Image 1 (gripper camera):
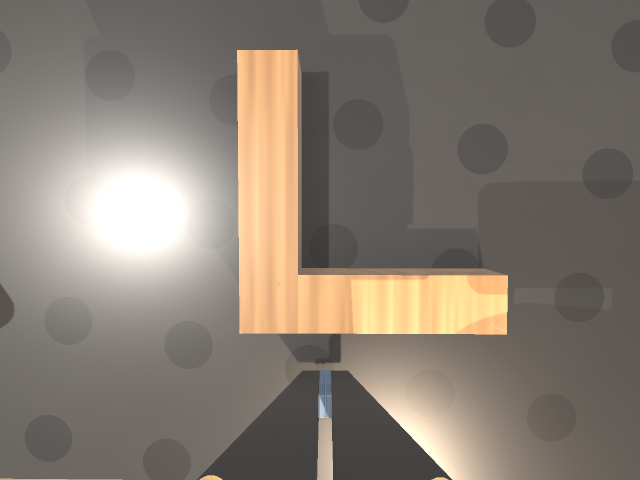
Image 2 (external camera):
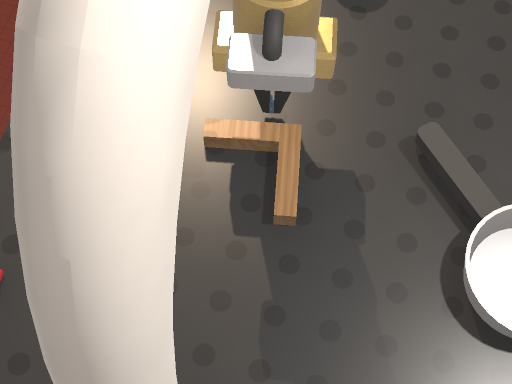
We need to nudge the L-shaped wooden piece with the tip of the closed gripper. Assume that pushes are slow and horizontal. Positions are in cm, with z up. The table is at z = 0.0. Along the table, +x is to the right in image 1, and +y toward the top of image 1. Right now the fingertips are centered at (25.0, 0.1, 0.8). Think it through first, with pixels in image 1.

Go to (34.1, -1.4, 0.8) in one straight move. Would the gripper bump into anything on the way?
Path of the gripper's tip: (325, 378) to (580, 420)
Height above the table: 0.8 cm to 0.8 cm
Nothing is in the way.
Answer: No.
